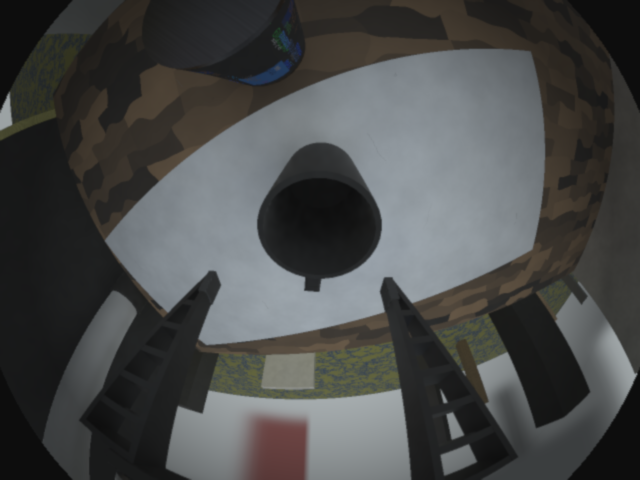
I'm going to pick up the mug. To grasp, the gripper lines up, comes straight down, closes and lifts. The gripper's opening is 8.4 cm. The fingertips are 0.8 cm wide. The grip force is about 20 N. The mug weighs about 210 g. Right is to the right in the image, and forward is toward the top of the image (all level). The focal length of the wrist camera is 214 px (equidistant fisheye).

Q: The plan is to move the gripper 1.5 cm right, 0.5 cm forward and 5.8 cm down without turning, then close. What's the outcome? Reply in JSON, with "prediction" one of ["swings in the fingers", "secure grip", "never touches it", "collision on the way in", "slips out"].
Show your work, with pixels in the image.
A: Open fingertips: (266, 216) and (384, 220)
Their height above the table: 6.8 cm
Way in: clear.
The fingers overlap it by 3.3 cm from their tips.
Width at the pads: 6.7 cm
Once gripped, the pads press on it about 10° from head-on.
Weight: about 210 g
Center of mass: (319, 202), 0.2 cm horizontally from the middle of where it's gripped
The pads can hold that.
Answer: {"prediction": "secure grip"}

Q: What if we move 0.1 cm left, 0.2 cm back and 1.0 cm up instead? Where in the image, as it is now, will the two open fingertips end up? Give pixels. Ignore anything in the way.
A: (212, 293) and (383, 301)

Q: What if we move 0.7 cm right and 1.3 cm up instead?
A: (222, 297) and (400, 302)

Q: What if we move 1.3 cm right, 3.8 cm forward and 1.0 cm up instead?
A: (213, 222) and (434, 229)

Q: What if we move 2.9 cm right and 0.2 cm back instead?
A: (272, 283) and (431, 283)

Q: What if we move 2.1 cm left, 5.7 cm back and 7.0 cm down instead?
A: (242, 269) and (331, 273)

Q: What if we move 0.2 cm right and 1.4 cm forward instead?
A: (215, 257) and (391, 262)

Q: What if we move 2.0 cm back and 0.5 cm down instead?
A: (231, 297) and (373, 302)

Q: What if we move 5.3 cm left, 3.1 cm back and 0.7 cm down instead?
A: (173, 296) and (284, 309)
